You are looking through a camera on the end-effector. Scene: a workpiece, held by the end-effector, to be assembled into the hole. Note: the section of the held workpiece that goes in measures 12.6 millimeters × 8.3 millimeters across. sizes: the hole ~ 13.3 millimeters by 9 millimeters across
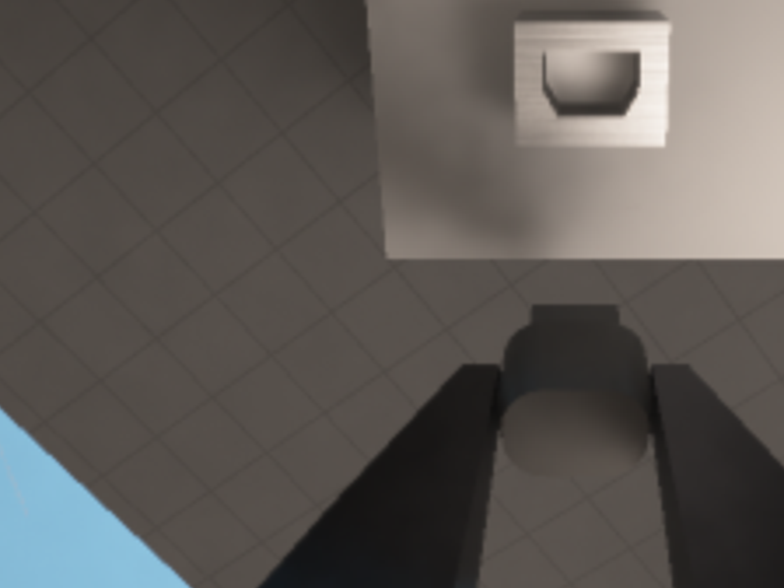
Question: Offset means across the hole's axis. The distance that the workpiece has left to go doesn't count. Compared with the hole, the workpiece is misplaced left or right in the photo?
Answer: Left

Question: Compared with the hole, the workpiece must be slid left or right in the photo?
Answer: Right

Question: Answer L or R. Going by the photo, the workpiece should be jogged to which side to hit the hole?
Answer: R

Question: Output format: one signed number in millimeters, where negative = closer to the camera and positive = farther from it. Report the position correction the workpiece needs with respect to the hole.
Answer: -35.2

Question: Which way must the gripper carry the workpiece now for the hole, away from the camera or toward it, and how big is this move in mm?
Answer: Toward the camera, 35.2 mm.
